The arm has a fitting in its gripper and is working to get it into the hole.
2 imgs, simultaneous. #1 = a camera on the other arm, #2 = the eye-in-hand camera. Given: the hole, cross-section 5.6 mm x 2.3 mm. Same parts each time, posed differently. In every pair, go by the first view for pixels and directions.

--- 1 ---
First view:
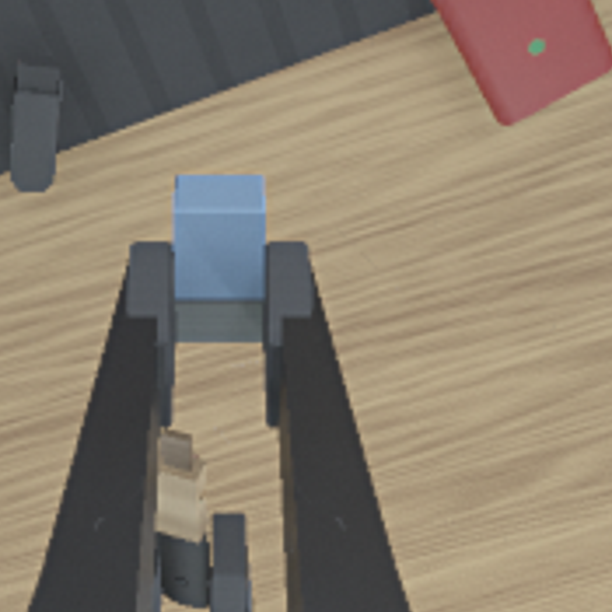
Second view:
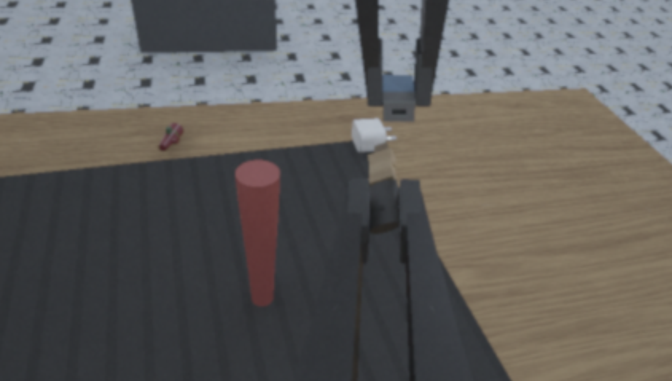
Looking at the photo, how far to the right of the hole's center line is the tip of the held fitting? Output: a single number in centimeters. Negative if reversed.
-0.70
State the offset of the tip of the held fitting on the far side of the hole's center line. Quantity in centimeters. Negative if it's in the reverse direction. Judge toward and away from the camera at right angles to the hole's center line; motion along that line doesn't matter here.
0.02
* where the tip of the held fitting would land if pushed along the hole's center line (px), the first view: (172, 324)
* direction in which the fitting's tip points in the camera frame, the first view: [-0.02, -0.79, -0.62]

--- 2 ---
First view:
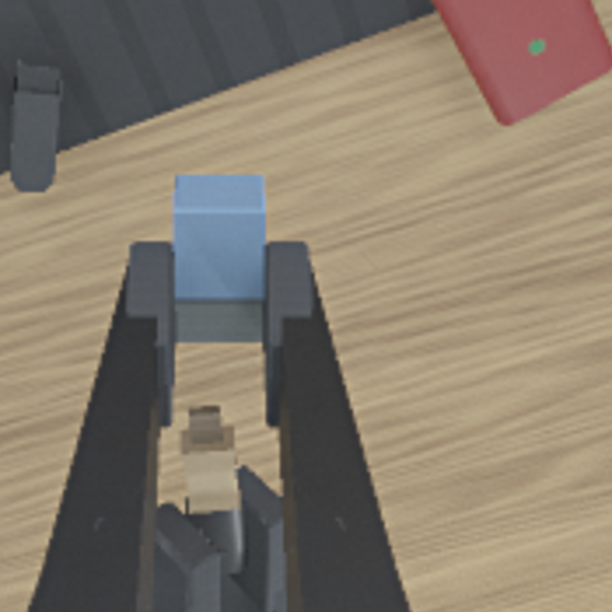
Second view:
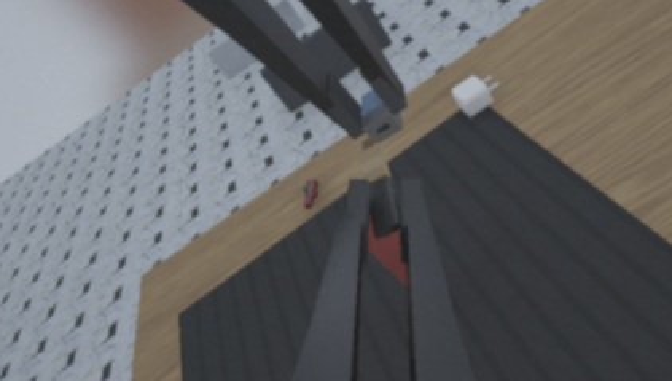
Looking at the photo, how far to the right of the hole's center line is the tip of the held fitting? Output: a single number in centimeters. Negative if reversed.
-0.24
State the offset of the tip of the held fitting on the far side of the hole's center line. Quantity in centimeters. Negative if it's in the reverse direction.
-0.64
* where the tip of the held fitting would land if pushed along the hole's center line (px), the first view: (203, 352)
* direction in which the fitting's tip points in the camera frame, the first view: [-0.06, -0.72, -0.69]

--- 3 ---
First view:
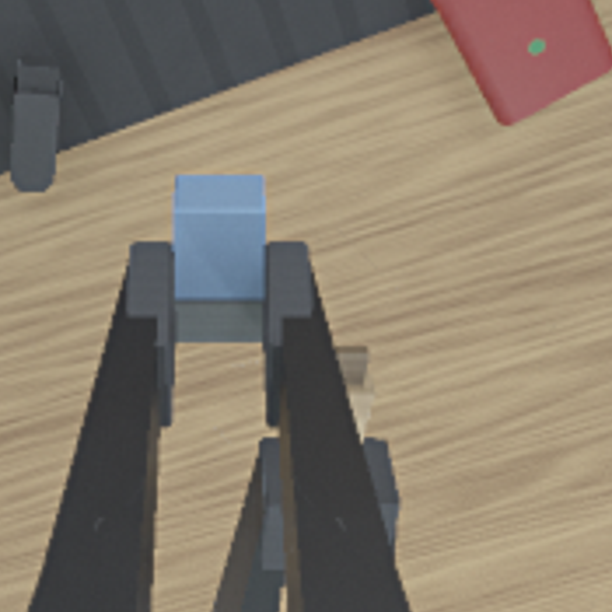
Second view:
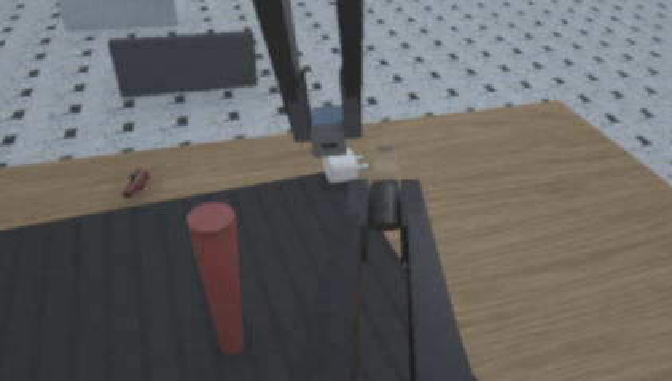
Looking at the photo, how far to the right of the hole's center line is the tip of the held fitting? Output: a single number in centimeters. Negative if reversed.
2.04
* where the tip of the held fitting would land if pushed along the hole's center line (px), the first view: (355, 327)
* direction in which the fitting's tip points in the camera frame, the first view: [0.07, -0.77, -0.63]

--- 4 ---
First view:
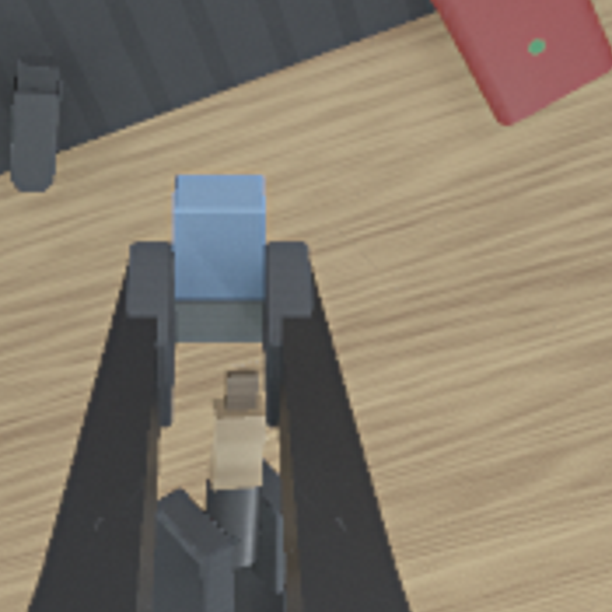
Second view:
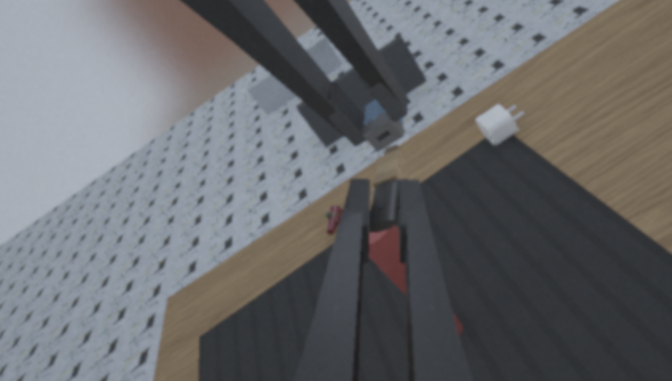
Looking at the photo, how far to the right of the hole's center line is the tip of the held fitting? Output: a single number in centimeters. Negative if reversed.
0.37
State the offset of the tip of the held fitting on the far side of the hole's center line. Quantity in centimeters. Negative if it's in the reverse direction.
0.07
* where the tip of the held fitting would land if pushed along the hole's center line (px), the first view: (243, 321)
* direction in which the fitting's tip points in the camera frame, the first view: [0.04, -0.82, -0.57]

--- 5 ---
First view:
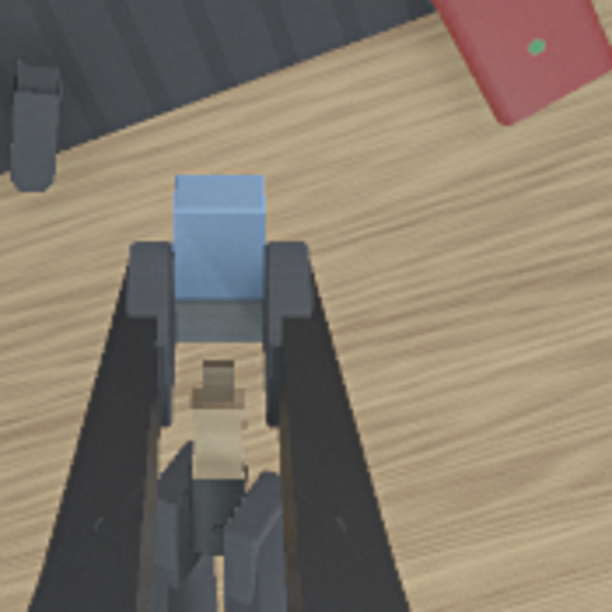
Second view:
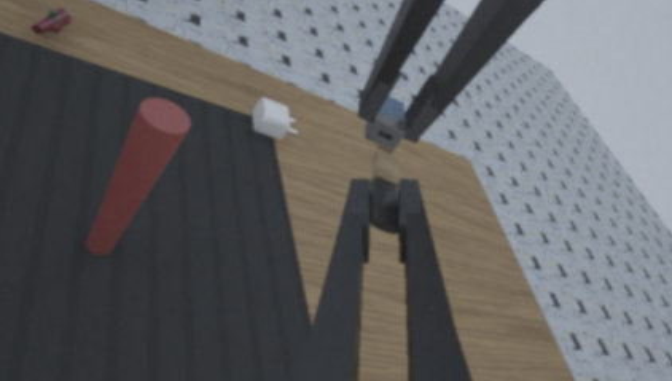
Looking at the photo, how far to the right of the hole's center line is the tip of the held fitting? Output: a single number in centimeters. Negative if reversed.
-0.02
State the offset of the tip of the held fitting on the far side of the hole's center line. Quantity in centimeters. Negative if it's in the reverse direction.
-0.02
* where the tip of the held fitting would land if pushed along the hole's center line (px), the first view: (218, 325)
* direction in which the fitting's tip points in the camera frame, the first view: [0.00, -0.80, -0.60]
